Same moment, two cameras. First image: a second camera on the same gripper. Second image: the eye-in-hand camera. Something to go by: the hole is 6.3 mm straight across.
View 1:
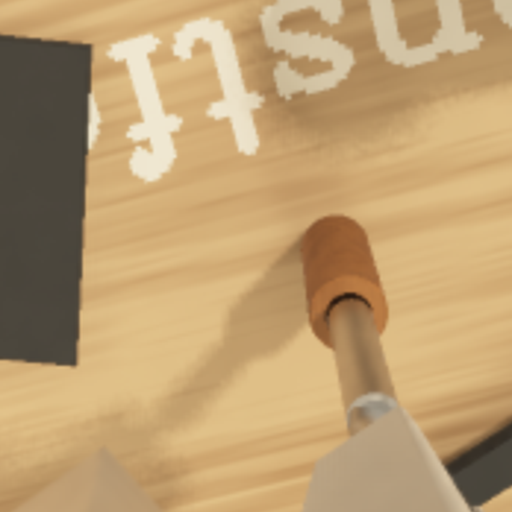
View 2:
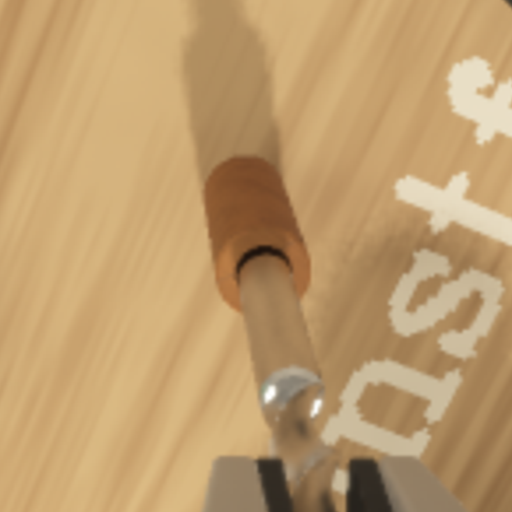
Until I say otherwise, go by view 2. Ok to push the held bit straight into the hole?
Yes. It's lined up and straight, so slide it straight in.
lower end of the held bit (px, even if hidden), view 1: (350, 319)
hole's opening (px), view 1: (348, 315)
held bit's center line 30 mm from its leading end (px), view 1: (370, 404)
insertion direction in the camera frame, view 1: [0.00, -0.45, 0.89]
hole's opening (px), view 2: (263, 273)
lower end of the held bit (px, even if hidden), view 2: (264, 279)
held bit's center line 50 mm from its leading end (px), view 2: (309, 473)
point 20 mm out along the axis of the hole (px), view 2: (278, 334)
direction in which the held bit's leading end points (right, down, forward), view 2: [0.00, -0.46, 0.89]
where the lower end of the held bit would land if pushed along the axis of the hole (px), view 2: (263, 274)
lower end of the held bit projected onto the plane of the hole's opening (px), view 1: (349, 315)

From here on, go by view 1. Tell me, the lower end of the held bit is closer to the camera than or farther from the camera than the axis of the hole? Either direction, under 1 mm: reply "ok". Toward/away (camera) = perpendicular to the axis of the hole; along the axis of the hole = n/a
ok
